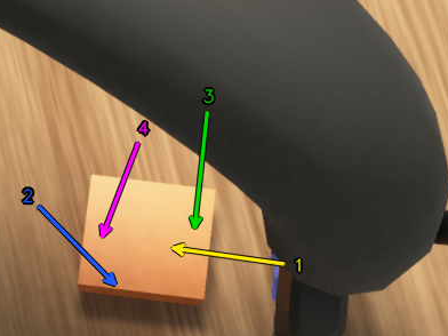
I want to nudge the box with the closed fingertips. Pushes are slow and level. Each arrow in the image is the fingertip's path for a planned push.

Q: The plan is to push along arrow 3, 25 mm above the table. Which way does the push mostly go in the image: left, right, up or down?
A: down

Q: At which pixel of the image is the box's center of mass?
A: (145, 241)

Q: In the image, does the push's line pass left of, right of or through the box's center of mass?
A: Right of it

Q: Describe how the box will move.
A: It slides, and turns clockwise by about 20° (seen from above).
